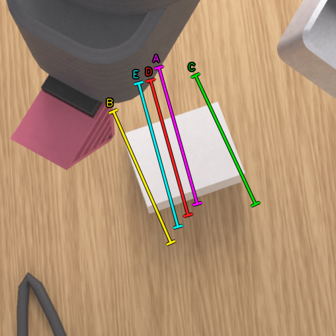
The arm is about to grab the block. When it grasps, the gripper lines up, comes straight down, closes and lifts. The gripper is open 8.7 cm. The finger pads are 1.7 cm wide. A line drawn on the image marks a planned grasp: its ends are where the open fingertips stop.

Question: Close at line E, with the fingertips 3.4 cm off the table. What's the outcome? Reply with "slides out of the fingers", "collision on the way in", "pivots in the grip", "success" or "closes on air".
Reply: closes on air
